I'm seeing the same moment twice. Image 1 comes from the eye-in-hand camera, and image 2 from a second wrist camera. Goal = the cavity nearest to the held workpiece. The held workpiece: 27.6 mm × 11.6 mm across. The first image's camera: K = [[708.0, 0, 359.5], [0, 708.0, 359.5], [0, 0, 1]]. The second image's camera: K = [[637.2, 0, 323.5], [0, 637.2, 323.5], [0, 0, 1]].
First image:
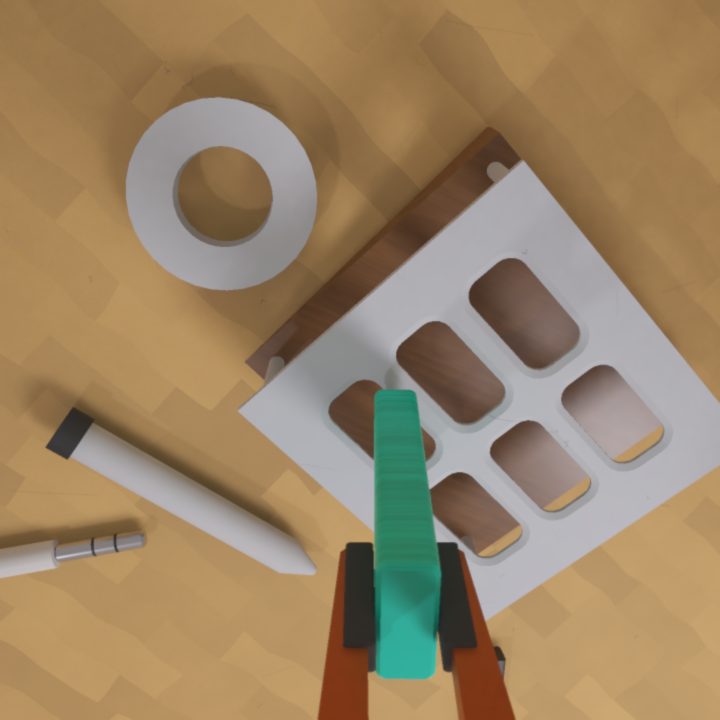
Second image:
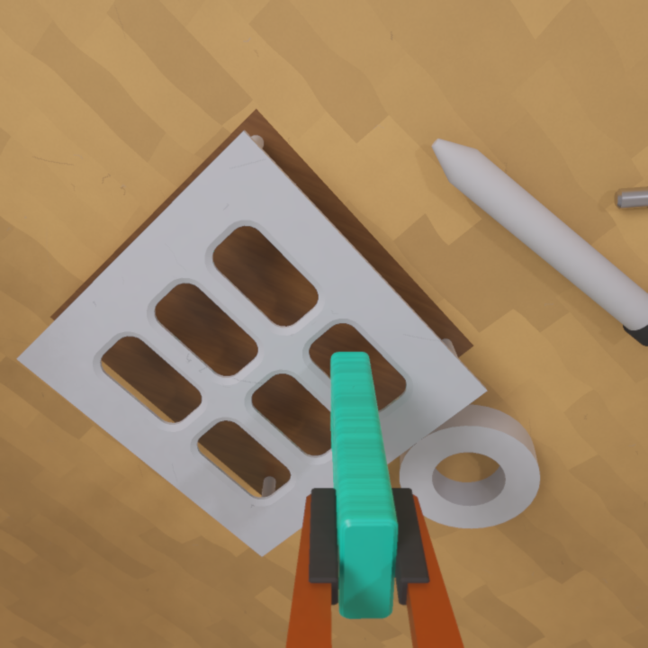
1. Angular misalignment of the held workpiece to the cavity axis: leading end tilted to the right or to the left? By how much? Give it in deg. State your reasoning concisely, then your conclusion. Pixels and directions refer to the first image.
Leading end at (394, 432)
50 mm back along its center line: (401, 543)
If it were straight, that would be at (406, 547)
The difference has a component of 4.0 px to the left
At about 4.62 px/mm, that's 4.0 / 4.62 = 0.9 mm
Its rear end leans asin(0.9 / 50) = 1° that way, so its leading end points to the right
So: 1° right

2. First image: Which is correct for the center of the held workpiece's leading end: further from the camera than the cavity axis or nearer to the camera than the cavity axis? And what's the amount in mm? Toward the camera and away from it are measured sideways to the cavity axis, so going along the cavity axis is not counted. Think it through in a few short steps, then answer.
The first image: leading end at (394, 432), cavity at (382, 431)
The second image: leading end at (349, 389), cavity at (358, 371)
Let g be the gap along the axis, d the offset away from the first image's camera, and s the offset to the right in the first image
s ≈ 3.4 mm
In the first image it looks 0.3 mm out along the axis: 0.5 g + 0.87 d - 0.01 s = 0.3
In the second image it looks 5.5 mm out along the axis: 0.47 g - 0.88 d - 0.02 s = 5.5
Solving: g = 6.1 mm, d = -3.1 mm
So: 3.1 mm nearer

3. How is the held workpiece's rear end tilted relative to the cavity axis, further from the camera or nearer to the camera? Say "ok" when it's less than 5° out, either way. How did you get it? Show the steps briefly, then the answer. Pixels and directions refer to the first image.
Leading end at (394, 432)
50 mm back along its center line: (401, 543)
If it were straight, that would be at (406, 547)
The difference has a component of 4.1 px nearer to the camera
At about 3.72 px/mm, that's 4.1 / 3.72 = 1.1 mm
Its rear end leans asin(1.1 / 50) = 1° that way, so its leading end points further from the camera
So: ok

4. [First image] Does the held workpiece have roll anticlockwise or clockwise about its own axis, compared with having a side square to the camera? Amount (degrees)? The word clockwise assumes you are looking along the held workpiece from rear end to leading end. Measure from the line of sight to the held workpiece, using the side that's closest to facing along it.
4° clockwise

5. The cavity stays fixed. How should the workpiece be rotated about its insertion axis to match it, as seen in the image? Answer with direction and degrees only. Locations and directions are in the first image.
counterclockwise 43 degrees

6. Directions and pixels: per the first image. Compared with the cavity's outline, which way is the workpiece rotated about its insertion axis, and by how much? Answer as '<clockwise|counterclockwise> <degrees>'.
clockwise 43
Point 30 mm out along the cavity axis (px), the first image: (386, 491)
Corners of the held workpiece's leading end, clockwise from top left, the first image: (377, 390), (413, 391), (410, 471), (377, 471)
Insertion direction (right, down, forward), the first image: [0.00, -0.41, 0.91]
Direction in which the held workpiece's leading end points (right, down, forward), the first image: [0.02, -0.39, 0.92]
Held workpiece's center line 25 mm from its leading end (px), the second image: (353, 435)
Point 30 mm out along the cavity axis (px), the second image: (363, 421)
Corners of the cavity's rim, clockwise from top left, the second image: (301, 353), (343, 317), (414, 388), (372, 421)
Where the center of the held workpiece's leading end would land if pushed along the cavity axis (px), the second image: (348, 380)
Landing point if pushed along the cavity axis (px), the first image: (393, 421)

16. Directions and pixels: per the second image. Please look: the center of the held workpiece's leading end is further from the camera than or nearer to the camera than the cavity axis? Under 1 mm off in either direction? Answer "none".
Further

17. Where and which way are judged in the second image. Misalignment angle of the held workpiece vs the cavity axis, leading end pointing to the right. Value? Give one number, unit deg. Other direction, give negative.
-1
